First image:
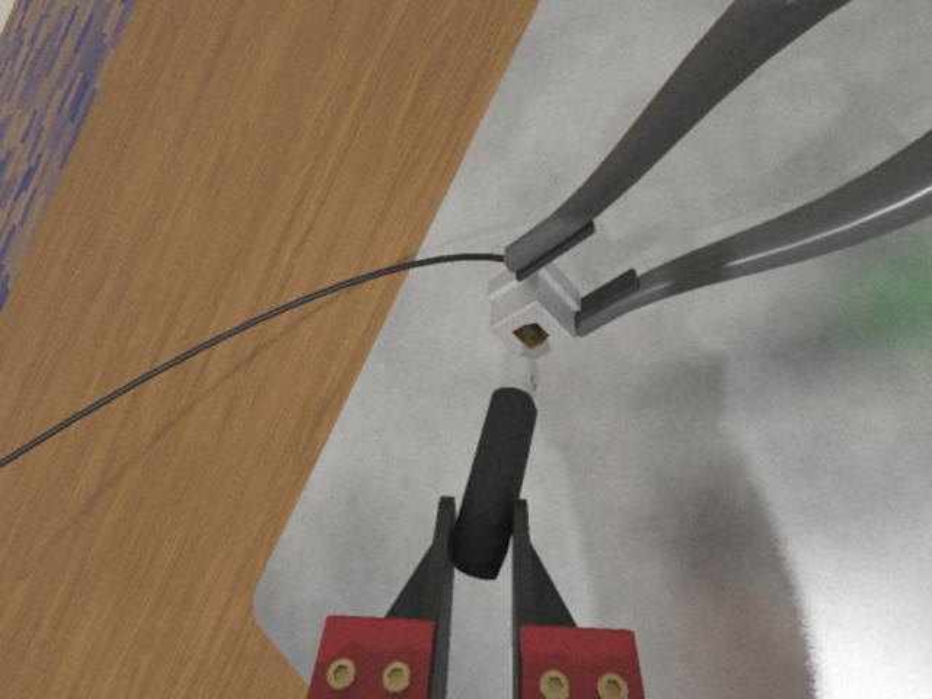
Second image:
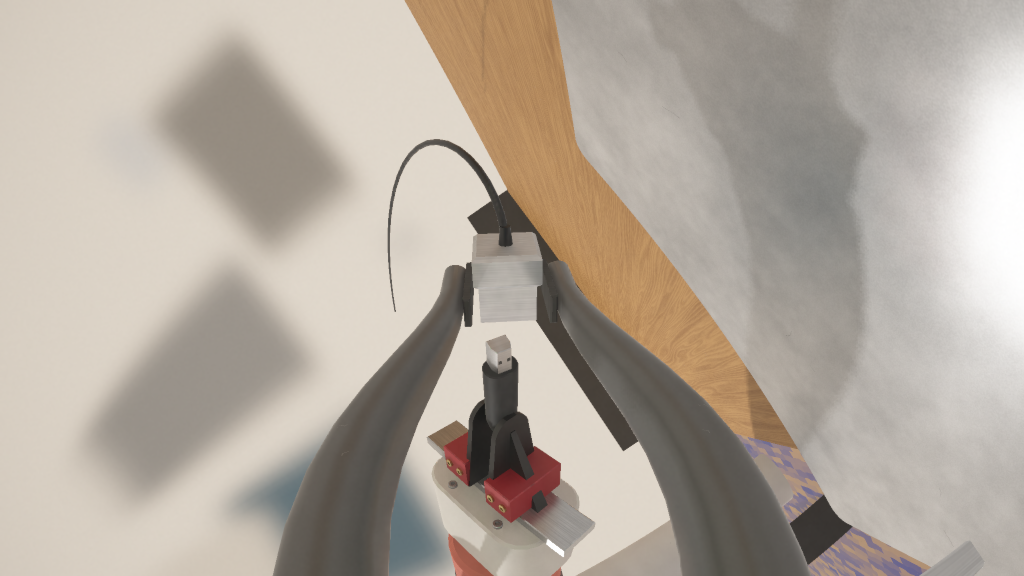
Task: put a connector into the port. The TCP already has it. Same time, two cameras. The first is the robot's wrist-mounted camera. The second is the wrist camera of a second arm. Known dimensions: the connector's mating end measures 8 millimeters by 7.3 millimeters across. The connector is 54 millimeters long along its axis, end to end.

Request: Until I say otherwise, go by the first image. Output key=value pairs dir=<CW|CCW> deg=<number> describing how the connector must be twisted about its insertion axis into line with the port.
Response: dir=CCW deg=24.1
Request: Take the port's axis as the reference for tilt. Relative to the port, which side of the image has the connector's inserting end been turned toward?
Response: Right
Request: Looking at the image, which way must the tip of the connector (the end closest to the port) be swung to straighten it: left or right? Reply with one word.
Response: left
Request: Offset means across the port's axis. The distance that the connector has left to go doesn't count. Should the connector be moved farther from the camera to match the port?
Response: Yes
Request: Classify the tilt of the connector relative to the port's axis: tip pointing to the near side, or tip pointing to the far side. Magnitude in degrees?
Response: Near side, 6.2°
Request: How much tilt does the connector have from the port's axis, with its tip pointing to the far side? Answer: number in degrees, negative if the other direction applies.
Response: -6.2
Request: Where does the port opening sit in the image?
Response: [531, 335]
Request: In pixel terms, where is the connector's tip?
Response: [524, 365]
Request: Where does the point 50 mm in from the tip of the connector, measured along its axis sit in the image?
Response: [478, 551]
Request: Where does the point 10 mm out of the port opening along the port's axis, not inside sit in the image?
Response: [530, 359]
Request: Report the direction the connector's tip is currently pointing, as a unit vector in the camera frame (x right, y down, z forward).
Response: [0.26, -0.77, 0.58]
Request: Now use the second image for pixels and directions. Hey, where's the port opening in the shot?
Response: [507, 307]
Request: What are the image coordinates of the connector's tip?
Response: [499, 344]
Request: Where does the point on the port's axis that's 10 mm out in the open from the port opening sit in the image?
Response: [508, 331]
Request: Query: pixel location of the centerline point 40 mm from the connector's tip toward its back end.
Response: [501, 406]
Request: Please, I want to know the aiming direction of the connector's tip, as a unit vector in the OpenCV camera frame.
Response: [0.00, -0.77, -0.64]
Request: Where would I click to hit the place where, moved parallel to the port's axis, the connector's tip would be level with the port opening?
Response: [498, 309]
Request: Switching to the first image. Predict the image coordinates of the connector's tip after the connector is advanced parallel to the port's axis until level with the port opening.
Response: [526, 327]
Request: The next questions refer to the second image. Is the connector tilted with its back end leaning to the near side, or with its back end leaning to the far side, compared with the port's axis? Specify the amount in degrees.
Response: Far side, 10.2°
